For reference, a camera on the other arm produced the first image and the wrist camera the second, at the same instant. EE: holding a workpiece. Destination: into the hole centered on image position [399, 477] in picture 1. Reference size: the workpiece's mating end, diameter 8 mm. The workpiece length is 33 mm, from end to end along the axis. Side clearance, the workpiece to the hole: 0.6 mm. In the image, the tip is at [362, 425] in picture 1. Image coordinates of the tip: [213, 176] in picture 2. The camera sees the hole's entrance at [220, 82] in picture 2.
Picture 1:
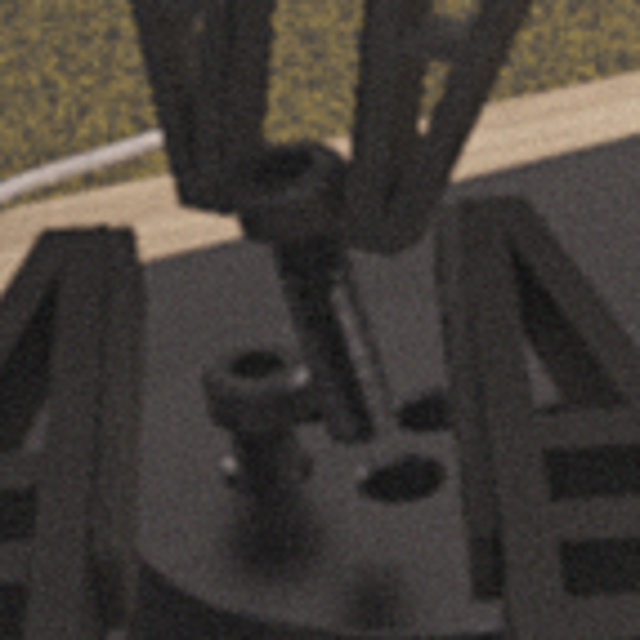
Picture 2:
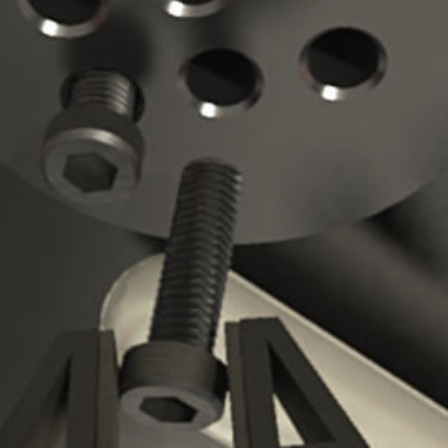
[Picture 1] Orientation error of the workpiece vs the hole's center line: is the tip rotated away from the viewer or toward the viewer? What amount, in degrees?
6° away

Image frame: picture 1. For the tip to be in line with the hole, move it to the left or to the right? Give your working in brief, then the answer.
Tip at [362, 425], hole at [399, 477]
Gap along the axis ≈ 10.2 mm
Pushed straight in, it lands at [369, 505]
Its miss has a component of 32.2 px to the left
Scale that way ≈ 9.02 px/mm
Offset = 32.2 / 9.02 = 3.6 mm
Answer: right

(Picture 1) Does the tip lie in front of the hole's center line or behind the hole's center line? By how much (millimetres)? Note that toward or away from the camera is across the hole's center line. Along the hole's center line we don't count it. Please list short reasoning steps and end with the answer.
Picture 1: tip at [362, 425], hole at [399, 477]
Picture 2: tip at [213, 176], hole at [220, 82]
Let g be the gap along the axis, d the offset away from picture 1's camera, and s the offset to the right in picture 1
s ≈ -3.6 mm
In picture 1 it looks 5.9 mm out along the axis: 0.86 g + 0.52 d = 5.9
In picture 2 it looks 11.4 mm out along the axis: 0.62 g - 0.66 d - 0.43 s = 11.4
Solving: g = 10.1 mm, d = -5.4 mm
Answer: 5.4 mm in front

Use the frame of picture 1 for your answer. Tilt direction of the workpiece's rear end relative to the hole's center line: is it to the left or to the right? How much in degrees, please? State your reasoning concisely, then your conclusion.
Tip at [362, 425]
30 mm back along its center line: [290, 190]
If it were straight, that would be at [340, 170]
The difference has a component of 50.9 px to the left
At about 9.94 px/mm, that's 50.9 / 9.94 = 5.1 mm
Its rear end leans asin(5.1 / 30) = 10° that way, so its tip points to the right
Answer: 10° left
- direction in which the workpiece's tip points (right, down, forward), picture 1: [0.22, 0.83, 0.51]
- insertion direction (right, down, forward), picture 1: [0.06, 0.90, 0.43]
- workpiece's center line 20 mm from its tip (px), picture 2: [186, 312]
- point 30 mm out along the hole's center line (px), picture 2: [207, 255]
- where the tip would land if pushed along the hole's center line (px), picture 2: [217, 122]

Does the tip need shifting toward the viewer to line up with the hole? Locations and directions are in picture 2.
yes

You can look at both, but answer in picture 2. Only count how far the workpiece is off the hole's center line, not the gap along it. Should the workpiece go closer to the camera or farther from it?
Closer
